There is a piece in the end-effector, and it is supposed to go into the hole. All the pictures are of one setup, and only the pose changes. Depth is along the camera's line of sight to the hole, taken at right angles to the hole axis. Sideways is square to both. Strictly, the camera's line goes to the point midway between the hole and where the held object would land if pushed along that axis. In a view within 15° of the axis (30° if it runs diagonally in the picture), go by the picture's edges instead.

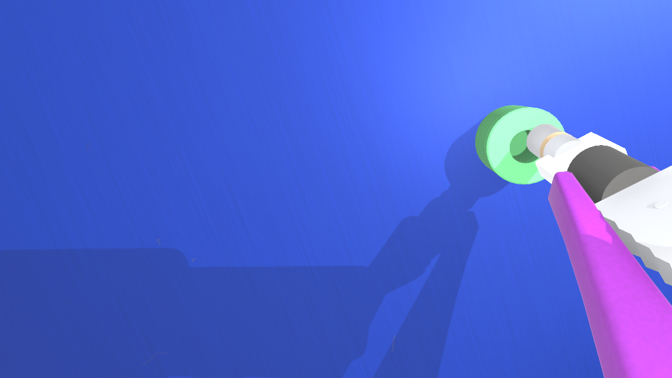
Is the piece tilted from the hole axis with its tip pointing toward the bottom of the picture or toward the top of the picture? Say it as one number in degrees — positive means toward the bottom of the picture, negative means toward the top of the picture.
-7
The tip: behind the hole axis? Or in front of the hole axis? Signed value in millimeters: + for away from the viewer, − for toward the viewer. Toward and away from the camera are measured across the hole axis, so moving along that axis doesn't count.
2.7
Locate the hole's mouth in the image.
[526, 146]
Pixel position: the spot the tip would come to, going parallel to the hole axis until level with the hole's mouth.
[540, 138]
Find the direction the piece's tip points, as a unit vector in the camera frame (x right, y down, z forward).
[-0.01, -0.37, 0.93]

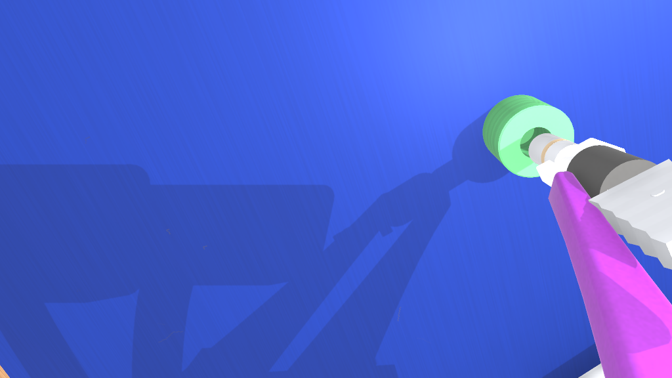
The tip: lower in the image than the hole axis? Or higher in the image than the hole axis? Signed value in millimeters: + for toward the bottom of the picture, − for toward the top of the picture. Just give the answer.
0.1
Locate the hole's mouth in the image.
[536, 142]
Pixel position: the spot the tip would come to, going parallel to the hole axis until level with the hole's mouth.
[536, 143]
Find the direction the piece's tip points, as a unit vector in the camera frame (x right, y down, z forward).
[0.02, -0.28, 0.96]

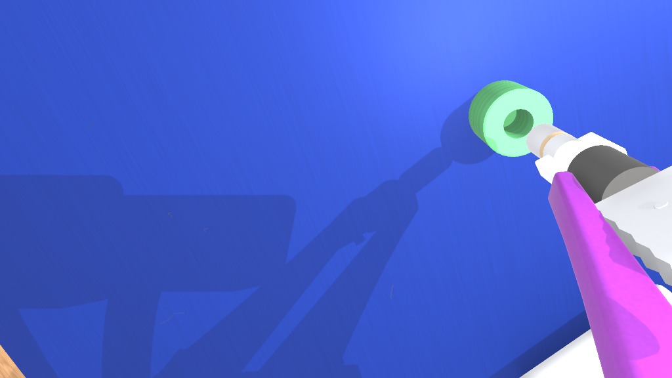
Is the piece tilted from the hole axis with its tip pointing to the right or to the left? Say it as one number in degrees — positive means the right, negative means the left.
0
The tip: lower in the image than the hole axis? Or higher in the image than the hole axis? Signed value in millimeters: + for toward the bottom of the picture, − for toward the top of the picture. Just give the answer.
0.0
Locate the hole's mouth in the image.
[518, 123]
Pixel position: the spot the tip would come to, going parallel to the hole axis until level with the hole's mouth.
[518, 123]
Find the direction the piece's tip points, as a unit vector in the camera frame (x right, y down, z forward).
[-0.02, -0.37, 0.93]

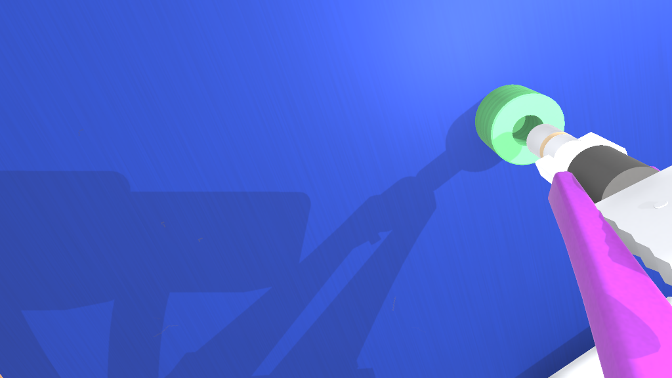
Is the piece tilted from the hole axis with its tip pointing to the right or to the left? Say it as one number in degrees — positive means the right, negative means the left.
0
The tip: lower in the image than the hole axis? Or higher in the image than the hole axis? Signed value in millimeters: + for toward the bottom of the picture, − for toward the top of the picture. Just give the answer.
-0.1
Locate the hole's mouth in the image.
[528, 130]
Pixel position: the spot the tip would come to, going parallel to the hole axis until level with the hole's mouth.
[528, 130]
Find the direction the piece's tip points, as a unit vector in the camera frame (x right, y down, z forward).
[-0.01, -0.37, 0.93]

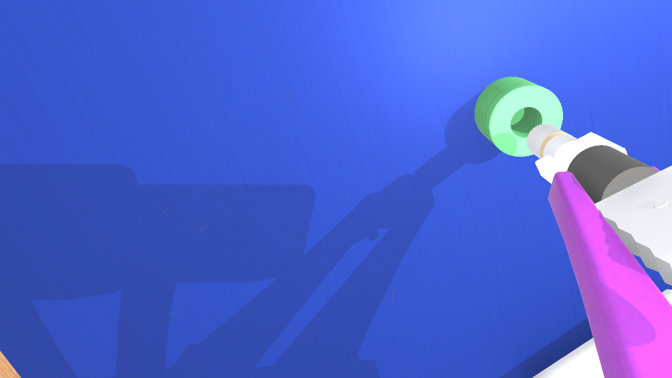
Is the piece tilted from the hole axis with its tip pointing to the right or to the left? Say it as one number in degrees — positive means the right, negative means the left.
-1
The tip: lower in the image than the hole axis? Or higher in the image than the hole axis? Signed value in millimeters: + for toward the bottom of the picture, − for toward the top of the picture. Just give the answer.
1.8
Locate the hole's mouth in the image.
[526, 122]
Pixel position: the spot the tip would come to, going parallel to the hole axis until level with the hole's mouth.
[526, 128]
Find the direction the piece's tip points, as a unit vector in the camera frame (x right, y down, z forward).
[-0.01, -0.37, 0.93]

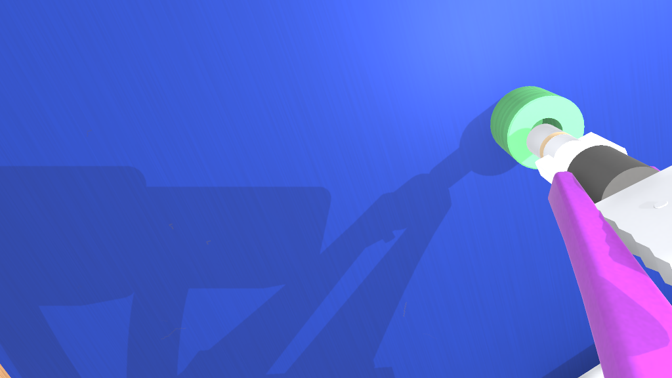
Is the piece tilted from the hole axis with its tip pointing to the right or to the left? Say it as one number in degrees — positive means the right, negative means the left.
-1
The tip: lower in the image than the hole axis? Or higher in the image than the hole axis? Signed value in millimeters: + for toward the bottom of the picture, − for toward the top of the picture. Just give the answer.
0.2
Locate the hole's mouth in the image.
[546, 134]
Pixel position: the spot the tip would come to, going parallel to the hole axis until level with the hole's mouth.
[535, 134]
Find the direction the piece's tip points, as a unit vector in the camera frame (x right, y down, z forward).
[-0.01, -0.37, 0.93]

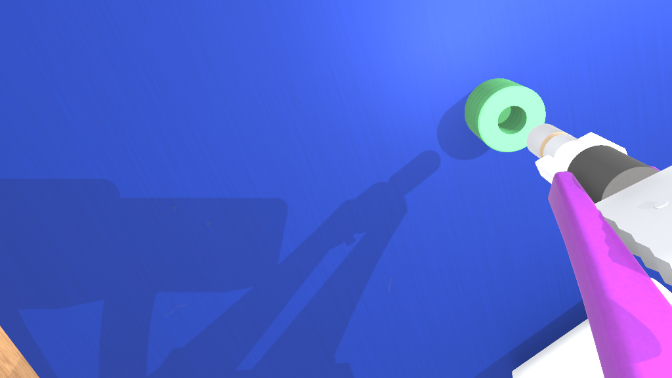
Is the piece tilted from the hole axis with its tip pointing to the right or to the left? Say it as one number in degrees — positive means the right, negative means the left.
0
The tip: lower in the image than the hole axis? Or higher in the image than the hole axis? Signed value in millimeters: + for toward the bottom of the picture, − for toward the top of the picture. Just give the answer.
0.0
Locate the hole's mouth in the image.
[512, 120]
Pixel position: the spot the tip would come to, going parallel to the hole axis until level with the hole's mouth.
[512, 120]
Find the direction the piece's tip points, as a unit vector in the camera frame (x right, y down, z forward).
[-0.01, -0.37, 0.93]

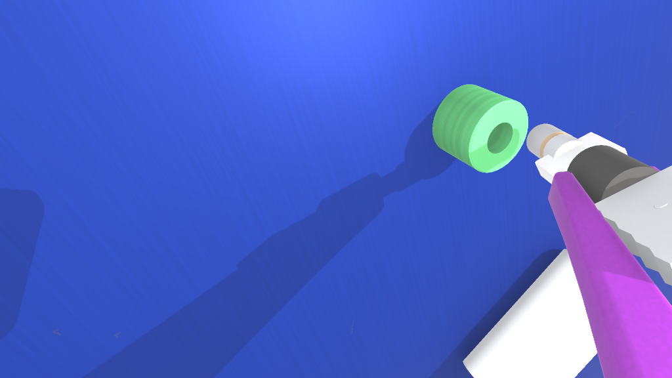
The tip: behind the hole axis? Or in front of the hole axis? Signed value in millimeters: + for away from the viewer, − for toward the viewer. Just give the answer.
7.5
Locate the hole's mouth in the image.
[500, 138]
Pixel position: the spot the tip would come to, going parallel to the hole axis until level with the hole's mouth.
[523, 130]
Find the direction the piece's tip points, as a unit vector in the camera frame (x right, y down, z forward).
[-0.01, -0.37, 0.93]
